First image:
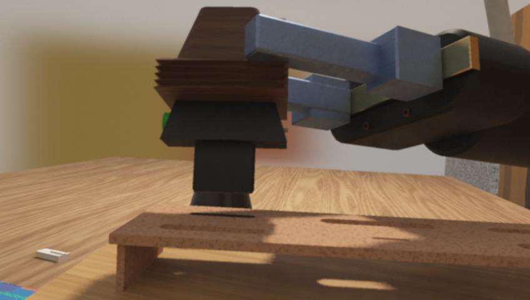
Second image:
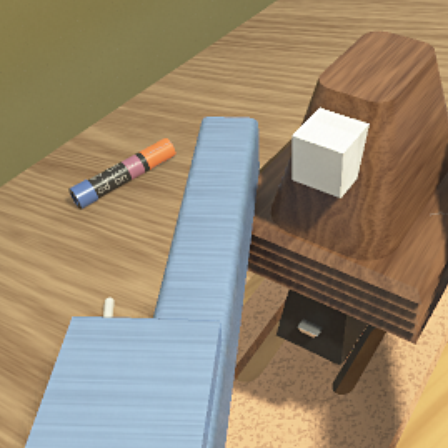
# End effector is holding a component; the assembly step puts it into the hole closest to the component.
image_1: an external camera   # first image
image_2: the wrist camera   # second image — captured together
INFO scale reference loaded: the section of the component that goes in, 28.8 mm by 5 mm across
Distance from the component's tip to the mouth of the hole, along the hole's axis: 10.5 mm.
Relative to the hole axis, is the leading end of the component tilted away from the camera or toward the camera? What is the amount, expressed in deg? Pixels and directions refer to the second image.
away, 8°
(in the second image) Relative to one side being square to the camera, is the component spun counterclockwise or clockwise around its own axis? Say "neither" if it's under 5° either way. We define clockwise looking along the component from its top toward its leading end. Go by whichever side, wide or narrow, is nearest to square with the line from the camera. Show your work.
Across its leading end, its midline runs from [348, 325] to [362, 332]
Square to the camera, that would run from [347, 328] to [363, 330]
So it's rolled about 22° clockwise
Final answer: clockwise
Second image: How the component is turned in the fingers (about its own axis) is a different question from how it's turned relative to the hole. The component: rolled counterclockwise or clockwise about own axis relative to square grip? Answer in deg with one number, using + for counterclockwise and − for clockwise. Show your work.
Across its leading end, its midline runs from [348, 325] to [362, 332]
Square in the fingers, that would run from [347, 328] to [363, 329]
So it's rolled about 28° clockwise
Final answer: -28
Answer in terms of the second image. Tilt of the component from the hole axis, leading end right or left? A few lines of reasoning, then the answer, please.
Leading end at [355, 329]
50 mm back along its center line: [367, 198]
If it were straight, that would be at [319, 190]
The difference has a component of 43.0 px right
At about 3.97 px/mm, that's 43.0 / 3.97 = 10.8 mm
Its top leans asin(10.8 / 50) = 12° that way, so its leading end points left
Final answer: left
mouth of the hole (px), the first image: [222, 215]
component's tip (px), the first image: [223, 192]
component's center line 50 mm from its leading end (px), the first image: [227, 89]
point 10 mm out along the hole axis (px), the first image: [223, 193]
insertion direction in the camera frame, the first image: [-0.05, 1.00, 0.06]
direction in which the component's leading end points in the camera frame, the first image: [-0.03, 0.98, -0.20]
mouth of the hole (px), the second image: [361, 354]
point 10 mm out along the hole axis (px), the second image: [355, 330]
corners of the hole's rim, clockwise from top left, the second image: [373, 316], [392, 321], [349, 396], [328, 390]
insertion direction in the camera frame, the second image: [0.21, 0.84, 0.51]
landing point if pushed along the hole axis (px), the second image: [361, 354]
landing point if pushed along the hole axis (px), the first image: [222, 215]
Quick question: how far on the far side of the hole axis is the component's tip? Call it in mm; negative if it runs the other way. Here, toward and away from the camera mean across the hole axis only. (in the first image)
0.0
